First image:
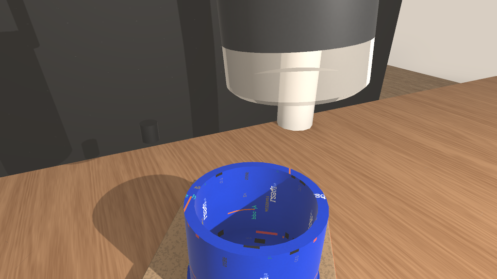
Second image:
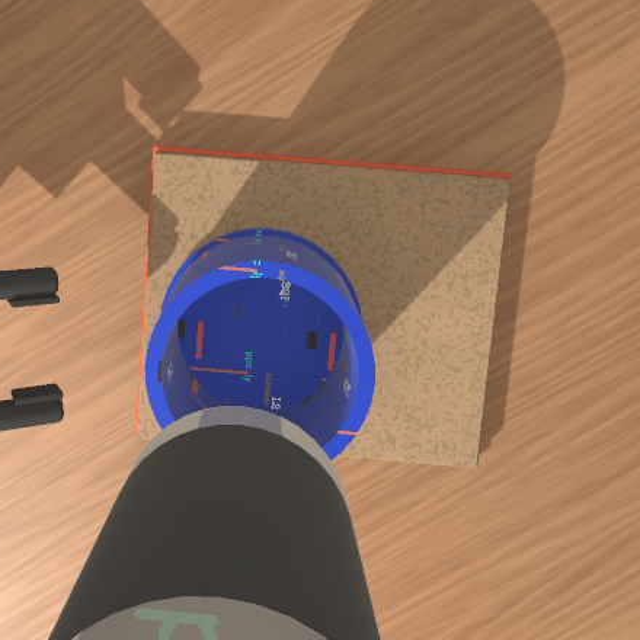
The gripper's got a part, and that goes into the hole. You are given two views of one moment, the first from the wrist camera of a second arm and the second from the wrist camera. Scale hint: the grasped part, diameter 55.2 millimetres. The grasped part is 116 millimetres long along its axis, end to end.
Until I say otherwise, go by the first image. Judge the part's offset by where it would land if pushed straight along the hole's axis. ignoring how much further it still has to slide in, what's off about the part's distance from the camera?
it's too close
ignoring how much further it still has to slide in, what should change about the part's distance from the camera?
make it farther
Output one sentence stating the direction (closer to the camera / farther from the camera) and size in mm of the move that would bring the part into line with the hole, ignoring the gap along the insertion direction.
Move it 5 mm farther from the camera.
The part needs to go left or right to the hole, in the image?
Left
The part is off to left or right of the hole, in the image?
Right
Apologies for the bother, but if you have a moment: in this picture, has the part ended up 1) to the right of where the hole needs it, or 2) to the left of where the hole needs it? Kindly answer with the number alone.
1
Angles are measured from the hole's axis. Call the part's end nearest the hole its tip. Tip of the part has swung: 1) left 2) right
2
